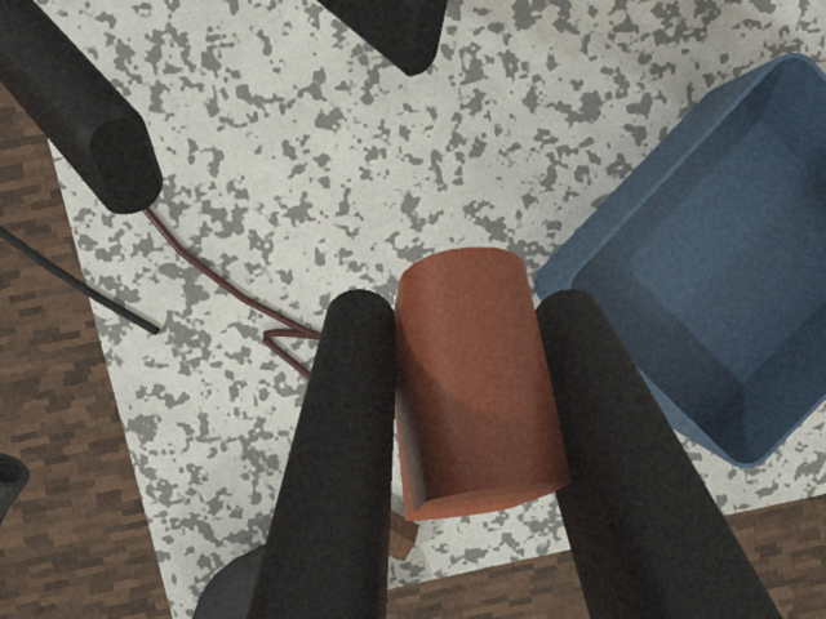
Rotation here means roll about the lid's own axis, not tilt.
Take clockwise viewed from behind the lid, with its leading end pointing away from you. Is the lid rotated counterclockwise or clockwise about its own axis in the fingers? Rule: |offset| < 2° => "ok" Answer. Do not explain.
clockwise
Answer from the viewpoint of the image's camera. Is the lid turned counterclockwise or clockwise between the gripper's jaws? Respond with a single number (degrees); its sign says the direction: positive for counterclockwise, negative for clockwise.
-6
